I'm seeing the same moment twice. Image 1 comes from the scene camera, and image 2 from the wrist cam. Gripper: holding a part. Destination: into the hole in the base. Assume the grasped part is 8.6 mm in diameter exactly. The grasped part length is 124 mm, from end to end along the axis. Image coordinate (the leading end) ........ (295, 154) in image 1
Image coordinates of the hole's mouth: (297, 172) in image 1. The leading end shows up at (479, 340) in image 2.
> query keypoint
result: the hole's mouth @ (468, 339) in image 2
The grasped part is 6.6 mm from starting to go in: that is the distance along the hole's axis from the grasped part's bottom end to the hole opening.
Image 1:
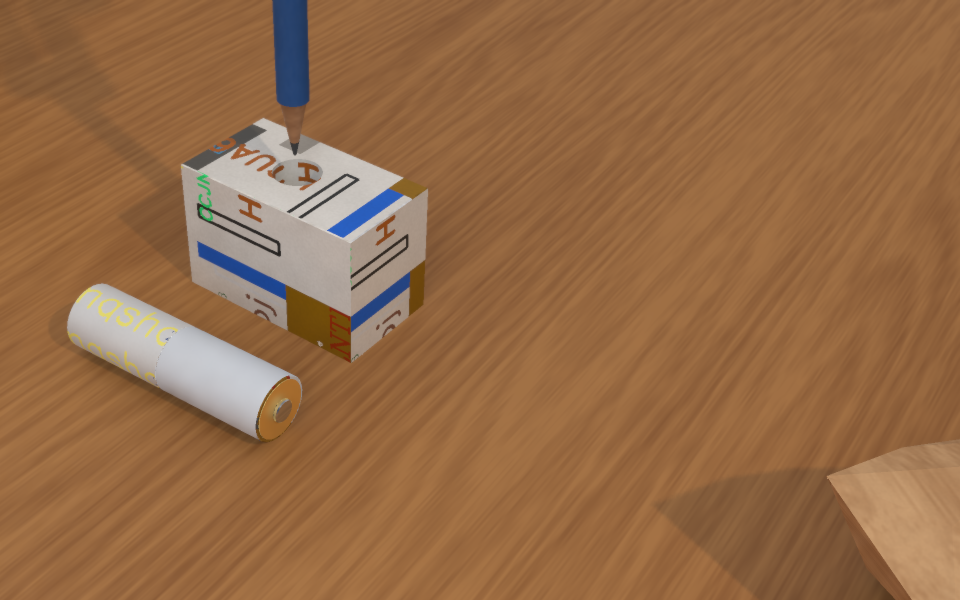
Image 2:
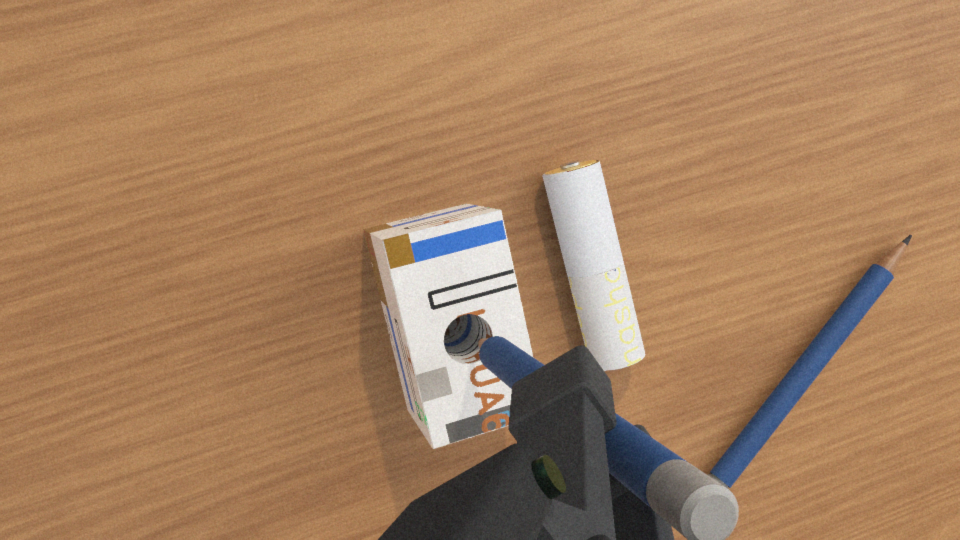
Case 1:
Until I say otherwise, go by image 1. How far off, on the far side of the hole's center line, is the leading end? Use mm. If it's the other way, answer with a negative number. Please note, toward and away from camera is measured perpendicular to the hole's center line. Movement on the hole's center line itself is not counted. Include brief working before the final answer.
Image 1: leading end at (295, 154), hole at (297, 172)
Image 2: leading end at (479, 340), hole at (468, 339)
Let g be the gap along the axis, d the offset away from image 1's camera, and s the offset to the right in image 1
s ≈ -0.5 mm
In image 1 it looks 4.8 mm out along the axis: 0.85 g + 0.53 d = 4.8
In image 2 it looks -1.5 mm across the axis (down is positive): 1.0 d + 0.08 s = -1.5
Solving: g = 6.6 mm, d = -1.5 mm
Final answer: -1.5
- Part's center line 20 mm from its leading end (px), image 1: (292, 88)
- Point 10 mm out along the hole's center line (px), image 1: (296, 140)
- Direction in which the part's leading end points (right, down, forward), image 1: [-0.06, 0.79, 0.61]
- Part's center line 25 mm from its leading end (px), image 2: (505, 360)
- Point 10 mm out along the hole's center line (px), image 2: (477, 346)
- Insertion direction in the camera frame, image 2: [-0.25, -0.11, 0.96]
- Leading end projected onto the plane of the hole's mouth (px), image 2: (472, 335)
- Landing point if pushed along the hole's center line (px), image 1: (295, 175)

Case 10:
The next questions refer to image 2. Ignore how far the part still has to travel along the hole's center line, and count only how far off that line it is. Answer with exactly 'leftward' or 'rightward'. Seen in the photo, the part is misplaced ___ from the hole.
rightward
